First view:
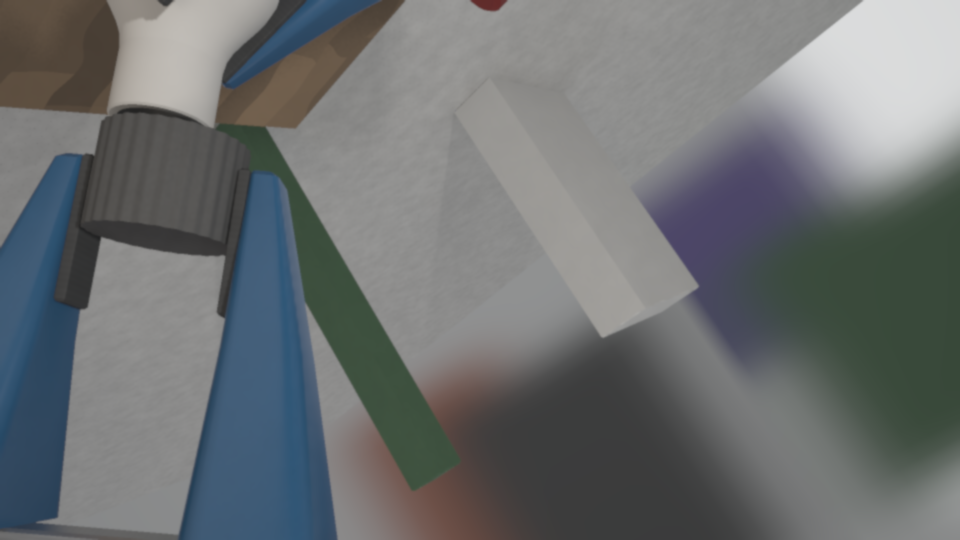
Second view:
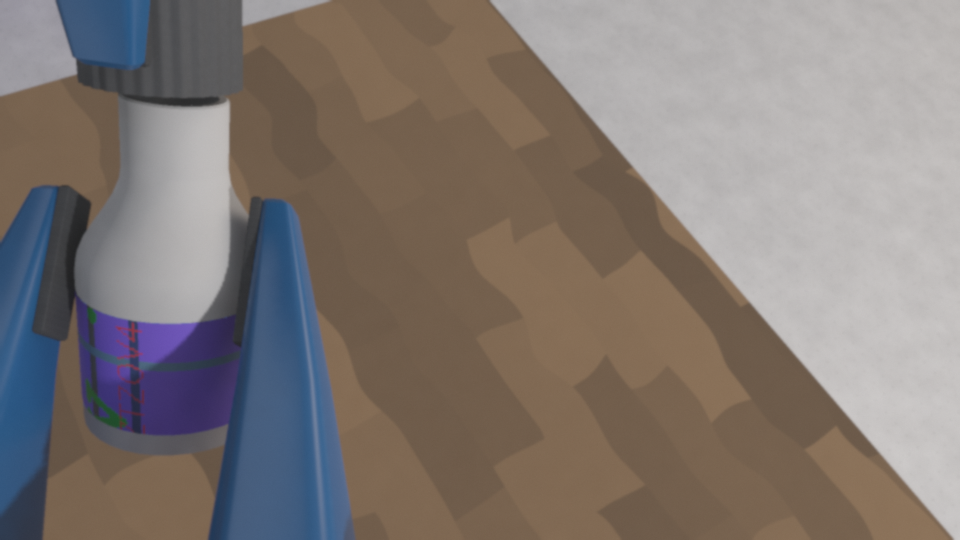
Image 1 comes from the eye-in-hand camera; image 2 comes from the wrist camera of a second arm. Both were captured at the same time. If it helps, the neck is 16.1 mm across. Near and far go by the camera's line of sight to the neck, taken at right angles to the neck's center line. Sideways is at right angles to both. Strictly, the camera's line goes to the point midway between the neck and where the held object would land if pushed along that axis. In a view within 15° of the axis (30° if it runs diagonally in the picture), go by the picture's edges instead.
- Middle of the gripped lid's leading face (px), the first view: (178, 140)
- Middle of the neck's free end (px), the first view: (160, 125)
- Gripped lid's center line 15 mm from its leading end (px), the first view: (162, 230)
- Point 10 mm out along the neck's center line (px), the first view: (149, 183)
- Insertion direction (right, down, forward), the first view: [0.08, -0.97, 0.21]
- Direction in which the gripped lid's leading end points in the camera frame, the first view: [0.10, -0.98, 0.18]
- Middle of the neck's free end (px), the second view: (175, 95)
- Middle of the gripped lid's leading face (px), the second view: (163, 83)
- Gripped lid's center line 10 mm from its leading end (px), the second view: (160, 13)
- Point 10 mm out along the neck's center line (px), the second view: (174, 28)
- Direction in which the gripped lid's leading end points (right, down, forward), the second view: [-0.11, 0.92, 0.37]
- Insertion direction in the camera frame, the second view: [-0.14, 0.91, 0.38]
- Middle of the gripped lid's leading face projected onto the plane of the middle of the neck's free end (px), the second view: (163, 98)
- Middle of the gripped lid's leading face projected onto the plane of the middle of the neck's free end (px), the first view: (180, 128)
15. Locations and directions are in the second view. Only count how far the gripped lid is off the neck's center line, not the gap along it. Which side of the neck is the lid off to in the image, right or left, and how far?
Left, 1.6 mm
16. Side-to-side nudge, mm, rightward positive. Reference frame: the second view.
1.6 mm
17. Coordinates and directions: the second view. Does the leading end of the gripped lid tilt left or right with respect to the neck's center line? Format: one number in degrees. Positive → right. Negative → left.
1
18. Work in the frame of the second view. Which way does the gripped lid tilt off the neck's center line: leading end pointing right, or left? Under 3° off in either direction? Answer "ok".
ok
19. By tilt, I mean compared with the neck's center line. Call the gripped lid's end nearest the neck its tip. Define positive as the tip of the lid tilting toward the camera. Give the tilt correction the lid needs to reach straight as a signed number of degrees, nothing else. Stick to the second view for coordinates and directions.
-2
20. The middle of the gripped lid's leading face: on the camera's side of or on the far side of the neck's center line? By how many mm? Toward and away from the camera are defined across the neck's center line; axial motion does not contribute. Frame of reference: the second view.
Camera's side, 2.6 mm
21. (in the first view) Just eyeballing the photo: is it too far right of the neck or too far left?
It's too far right.
